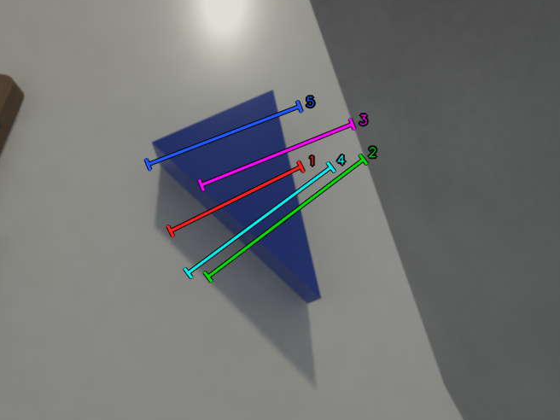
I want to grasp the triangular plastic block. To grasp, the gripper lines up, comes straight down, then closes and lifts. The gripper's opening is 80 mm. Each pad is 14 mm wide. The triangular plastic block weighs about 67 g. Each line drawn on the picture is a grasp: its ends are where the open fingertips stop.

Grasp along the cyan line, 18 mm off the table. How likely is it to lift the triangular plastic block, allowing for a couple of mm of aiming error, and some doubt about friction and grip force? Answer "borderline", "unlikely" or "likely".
likely
